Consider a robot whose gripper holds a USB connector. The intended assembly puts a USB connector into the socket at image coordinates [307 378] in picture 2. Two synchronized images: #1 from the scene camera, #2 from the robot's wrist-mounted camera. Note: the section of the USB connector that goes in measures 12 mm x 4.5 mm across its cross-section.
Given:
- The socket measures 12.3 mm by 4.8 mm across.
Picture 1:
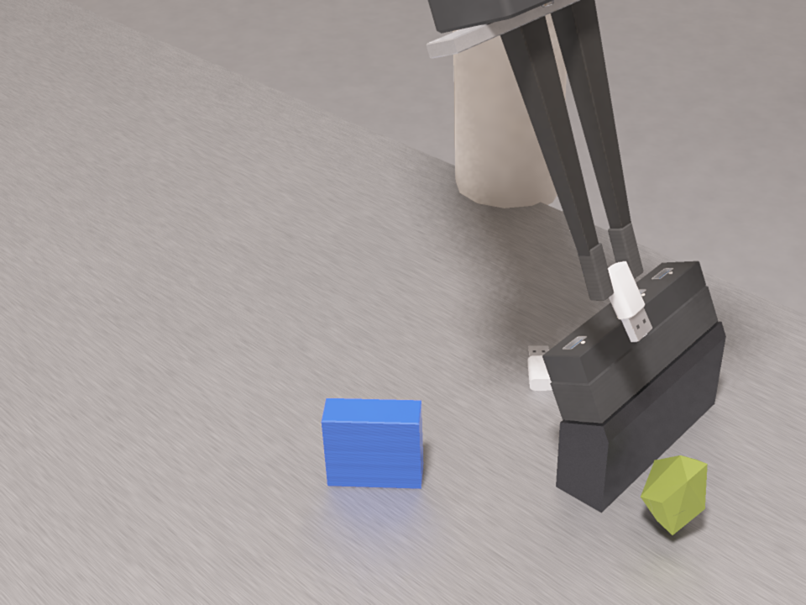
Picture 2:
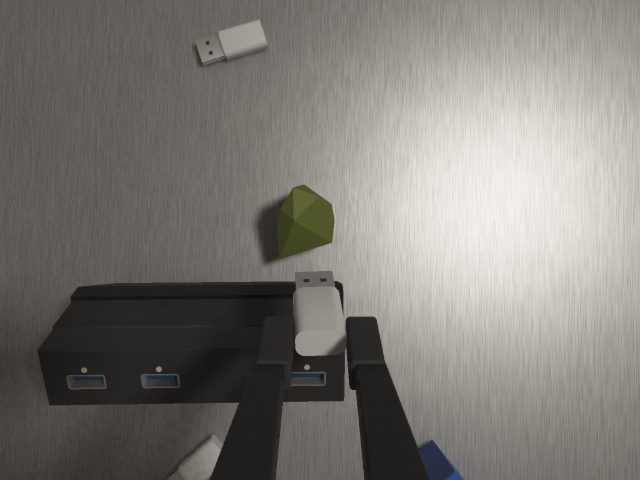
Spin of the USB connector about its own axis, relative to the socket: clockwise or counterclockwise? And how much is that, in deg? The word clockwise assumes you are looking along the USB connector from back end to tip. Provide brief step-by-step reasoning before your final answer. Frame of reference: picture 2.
Across its tip, its midline runs from (295, 277) to (332, 276)
Matched to the socket, that would run from (295, 277) to (332, 276)
So it's rolled about 0°
So: 0°
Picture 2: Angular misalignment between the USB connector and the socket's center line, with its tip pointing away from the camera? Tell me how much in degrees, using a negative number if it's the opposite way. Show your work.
If it were straight, the USB connector would be seen about 26° from end-on
It's seen about 32° from end-on
Its back end leans 32 - 26 = 6° away from the camera, so its tip points toward the camera
So: -6
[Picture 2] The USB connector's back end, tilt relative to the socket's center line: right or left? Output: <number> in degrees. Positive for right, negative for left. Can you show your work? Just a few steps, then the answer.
Tip at (313, 276)
30 mm back along its center line: (320, 334)
If it were straight, that would be at (315, 325)
The difference has a component of 4.8 px right
At about 3.64 px/mm, that's 4.8 / 3.64 = 1.3 mm
Its back end leans asin(1.3 / 30) = 2° that way, so its tip points left
So: 2
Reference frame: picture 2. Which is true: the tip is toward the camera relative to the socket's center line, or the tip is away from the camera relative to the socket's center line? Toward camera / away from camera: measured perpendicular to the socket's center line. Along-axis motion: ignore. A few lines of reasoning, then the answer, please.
Picture 2: tip at (313, 276), socket at (307, 378)
Picture 1: tip at (642, 335), socket at (574, 342)
Let g be the gap along the axis, d the offset away from picture 2's camera, and s the offset to the right in picture 2
s ≈ 2.8 mm
In picture 2 it looks -31.8 mm out along the axis: 0.59 g + 0.81 d - 0.01 s = -31.8
In picture 1 it looks -6.2 mm out along the axis: 0.93 g + 0.25 d - 0.26 s = -6.2
Solving: g = 5.8 mm, d = -43.4 mm
So: toward
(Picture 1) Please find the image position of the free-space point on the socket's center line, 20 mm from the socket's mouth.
(562, 305)
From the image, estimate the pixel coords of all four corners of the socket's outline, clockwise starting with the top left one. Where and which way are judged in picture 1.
(563, 348), (578, 336), (586, 336), (571, 348)
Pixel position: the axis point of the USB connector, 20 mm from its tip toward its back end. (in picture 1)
(625, 296)
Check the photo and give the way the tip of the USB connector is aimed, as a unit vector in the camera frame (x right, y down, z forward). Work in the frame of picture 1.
[0.43, 0.87, 0.23]
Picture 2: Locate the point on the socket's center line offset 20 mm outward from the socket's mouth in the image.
(307, 416)
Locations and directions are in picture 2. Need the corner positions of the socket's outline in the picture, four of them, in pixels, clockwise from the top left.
(289, 373), (324, 373), (324, 384), (290, 384)
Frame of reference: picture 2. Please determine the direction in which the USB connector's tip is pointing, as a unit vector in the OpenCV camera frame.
[-0.07, -0.47, 0.88]
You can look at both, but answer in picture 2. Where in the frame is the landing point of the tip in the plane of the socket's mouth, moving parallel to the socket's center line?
(313, 269)
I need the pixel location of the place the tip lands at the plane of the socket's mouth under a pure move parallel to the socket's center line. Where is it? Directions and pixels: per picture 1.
(645, 346)
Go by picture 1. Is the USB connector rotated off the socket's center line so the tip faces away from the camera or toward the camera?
toward
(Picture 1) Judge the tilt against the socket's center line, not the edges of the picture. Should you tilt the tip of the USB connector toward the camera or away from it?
away
